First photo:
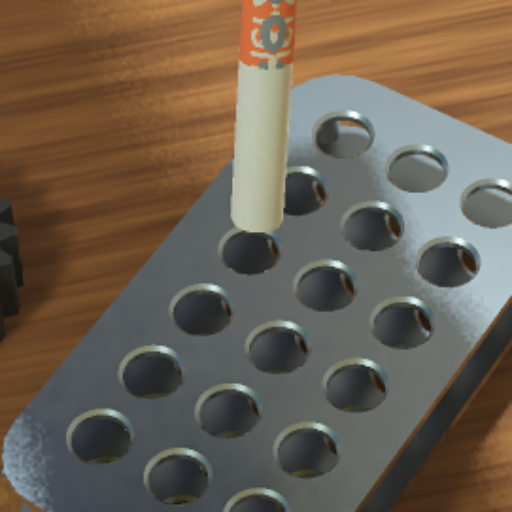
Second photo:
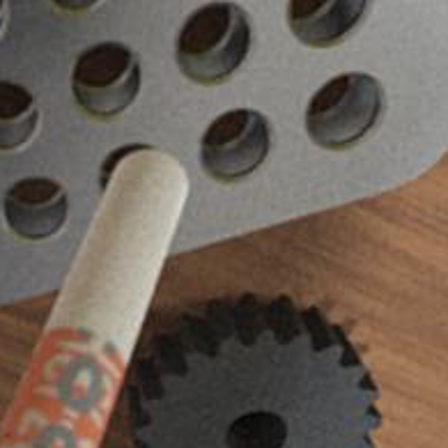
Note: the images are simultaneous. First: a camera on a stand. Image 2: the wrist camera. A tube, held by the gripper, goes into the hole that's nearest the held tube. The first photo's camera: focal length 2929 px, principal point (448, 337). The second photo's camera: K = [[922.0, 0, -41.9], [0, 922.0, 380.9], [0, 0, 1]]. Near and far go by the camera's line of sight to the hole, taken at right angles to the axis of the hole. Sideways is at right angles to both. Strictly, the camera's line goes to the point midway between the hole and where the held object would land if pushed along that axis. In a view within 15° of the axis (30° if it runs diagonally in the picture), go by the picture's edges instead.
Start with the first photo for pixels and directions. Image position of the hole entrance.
(278, 347)
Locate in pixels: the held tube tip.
(256, 222)
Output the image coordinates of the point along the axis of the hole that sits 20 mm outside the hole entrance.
(275, 281)
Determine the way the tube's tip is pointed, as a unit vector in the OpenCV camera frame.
[-0.08, 0.87, 0.48]
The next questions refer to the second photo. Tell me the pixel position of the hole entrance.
(106, 81)
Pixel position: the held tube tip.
(152, 178)
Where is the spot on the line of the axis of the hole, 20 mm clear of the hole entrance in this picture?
(118, 121)
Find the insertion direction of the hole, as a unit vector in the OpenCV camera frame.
[0.05, -0.55, 0.84]
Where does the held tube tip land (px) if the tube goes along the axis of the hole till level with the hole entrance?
(121, 90)
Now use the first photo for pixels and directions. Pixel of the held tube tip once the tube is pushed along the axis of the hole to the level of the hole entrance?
(263, 349)
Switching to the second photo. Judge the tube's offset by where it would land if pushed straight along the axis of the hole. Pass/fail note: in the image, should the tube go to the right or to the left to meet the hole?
To the left
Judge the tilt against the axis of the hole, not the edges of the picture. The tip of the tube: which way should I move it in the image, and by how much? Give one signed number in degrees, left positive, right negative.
23°
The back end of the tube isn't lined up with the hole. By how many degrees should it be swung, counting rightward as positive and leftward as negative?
+23°
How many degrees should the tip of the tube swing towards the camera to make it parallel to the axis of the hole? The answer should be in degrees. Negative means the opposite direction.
-9
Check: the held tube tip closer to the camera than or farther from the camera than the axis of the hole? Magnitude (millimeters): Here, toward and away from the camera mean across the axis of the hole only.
Farther, 2 mm
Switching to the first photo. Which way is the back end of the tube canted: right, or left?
It's canted right.
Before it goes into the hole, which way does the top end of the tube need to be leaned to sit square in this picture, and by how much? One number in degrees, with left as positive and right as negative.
5°
